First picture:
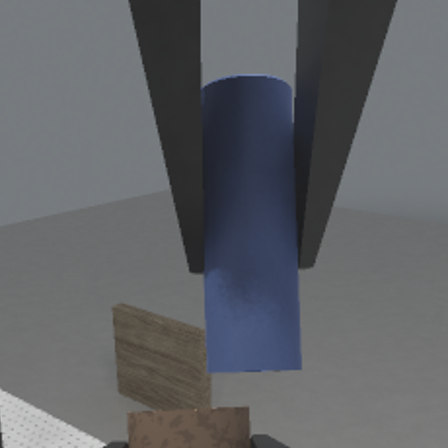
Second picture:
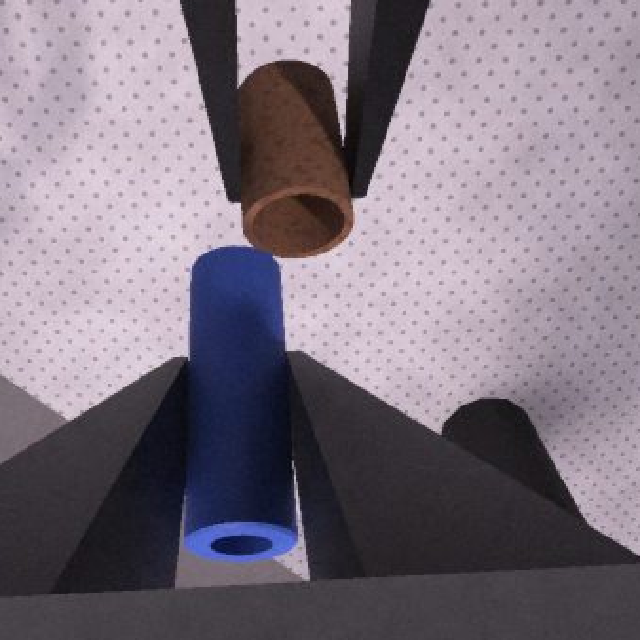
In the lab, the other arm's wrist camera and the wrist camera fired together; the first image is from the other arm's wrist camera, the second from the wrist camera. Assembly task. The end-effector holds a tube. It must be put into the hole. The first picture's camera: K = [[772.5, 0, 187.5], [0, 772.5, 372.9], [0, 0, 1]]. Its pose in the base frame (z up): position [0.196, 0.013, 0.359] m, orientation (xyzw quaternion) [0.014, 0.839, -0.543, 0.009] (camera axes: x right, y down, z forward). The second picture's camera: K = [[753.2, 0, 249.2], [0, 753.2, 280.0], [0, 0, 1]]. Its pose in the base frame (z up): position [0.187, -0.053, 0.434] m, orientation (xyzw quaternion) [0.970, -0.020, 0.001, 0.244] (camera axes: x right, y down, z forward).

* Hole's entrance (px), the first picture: [188, 409]
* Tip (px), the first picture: [254, 371]
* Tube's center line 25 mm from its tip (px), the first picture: [249, 244]
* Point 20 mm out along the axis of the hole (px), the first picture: [182, 303]
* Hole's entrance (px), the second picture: [298, 224]
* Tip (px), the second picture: [235, 274]
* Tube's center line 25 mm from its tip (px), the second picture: [237, 381]
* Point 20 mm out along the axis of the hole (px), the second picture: [307, 307]
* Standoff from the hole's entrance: 6.7 mm
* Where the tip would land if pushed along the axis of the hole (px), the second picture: [234, 248]
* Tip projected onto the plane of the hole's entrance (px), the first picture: [256, 405]
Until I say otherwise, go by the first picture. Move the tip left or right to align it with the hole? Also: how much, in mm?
13.0 mm left
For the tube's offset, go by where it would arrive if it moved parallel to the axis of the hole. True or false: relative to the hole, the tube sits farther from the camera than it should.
True
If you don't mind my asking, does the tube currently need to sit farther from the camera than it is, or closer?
closer
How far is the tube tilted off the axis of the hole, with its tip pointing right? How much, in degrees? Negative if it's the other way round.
-0.9
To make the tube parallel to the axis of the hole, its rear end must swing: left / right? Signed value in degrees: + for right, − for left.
-0.9
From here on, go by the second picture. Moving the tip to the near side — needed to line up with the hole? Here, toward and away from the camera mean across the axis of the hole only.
Yes
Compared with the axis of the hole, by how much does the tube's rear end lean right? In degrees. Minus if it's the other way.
-0.8
